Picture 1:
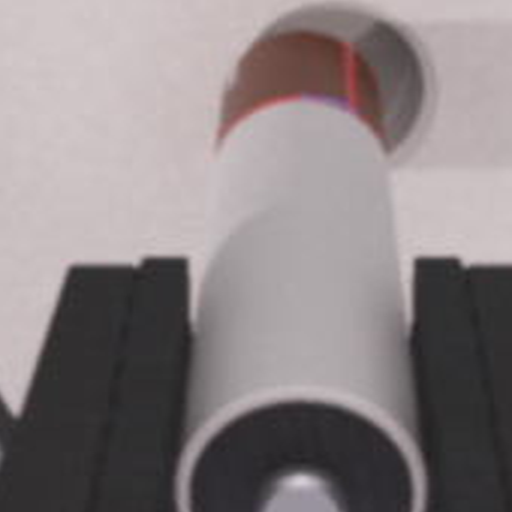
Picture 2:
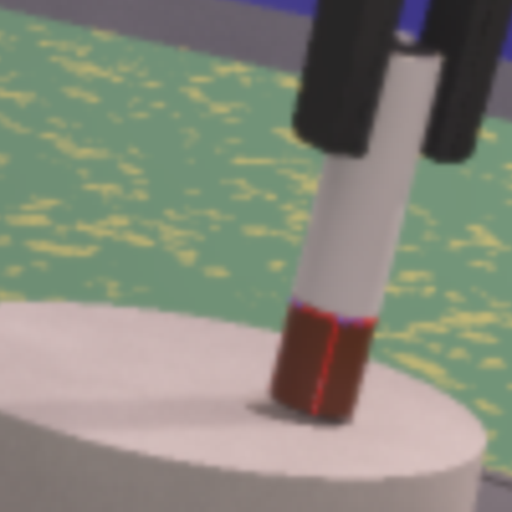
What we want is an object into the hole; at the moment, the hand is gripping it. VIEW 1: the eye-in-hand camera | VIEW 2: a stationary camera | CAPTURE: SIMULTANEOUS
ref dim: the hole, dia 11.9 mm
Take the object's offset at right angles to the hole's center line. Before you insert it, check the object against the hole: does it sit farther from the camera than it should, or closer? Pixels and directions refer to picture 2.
Farther
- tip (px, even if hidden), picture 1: (301, 103)
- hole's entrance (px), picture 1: (336, 97)
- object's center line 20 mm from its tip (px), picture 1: (301, 240)
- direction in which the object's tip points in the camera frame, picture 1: [0.00, -0.43, 0.90]
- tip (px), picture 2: (310, 404)
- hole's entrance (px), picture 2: (295, 409)
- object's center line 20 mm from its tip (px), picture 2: (350, 242)
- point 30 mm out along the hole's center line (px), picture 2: (340, 161)
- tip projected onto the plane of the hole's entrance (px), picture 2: (309, 408)
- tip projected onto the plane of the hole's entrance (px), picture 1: (300, 101)
